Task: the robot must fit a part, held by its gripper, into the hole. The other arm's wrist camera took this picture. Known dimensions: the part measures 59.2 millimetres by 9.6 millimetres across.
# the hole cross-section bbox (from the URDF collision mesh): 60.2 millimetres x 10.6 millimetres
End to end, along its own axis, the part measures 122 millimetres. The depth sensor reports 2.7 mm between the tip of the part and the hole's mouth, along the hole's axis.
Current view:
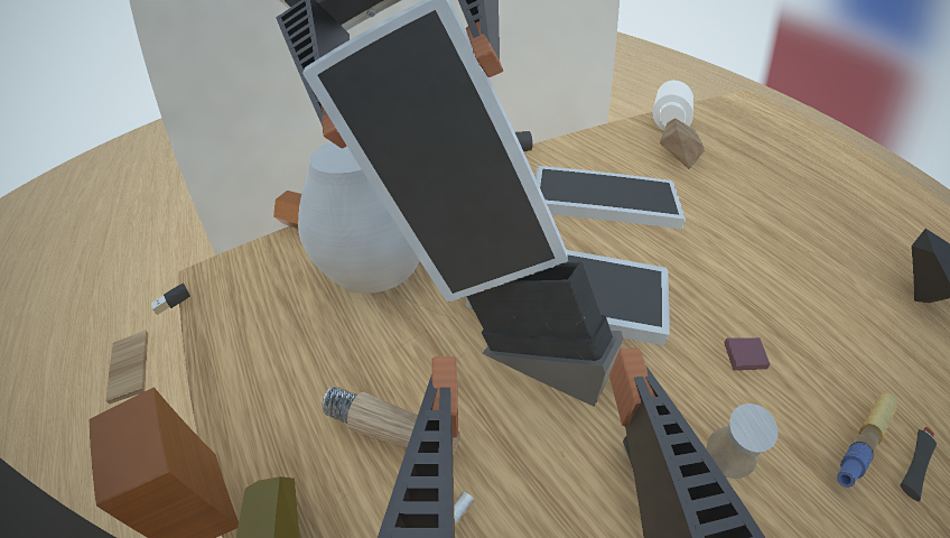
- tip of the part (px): [506, 278]
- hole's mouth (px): [516, 273]
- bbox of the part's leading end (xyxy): [451, 253, 566, 301]
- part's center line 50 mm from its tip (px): [457, 187]
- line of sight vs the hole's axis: 64°
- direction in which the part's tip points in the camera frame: [0.43, 0.74, 0.52]
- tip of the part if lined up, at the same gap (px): [514, 269]
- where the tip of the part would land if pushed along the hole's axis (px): [509, 283]
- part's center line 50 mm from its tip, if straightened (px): [460, 180]
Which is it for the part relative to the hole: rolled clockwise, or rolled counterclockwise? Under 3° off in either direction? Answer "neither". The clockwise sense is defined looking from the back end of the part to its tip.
counterclockwise
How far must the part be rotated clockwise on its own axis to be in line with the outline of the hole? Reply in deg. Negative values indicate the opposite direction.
30
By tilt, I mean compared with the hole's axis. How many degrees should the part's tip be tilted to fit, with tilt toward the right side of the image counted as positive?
-3°
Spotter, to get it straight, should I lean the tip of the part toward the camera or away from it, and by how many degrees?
Toward the camera, 8°
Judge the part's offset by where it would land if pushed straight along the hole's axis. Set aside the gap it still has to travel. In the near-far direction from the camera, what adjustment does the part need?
Move it farther from the camera.
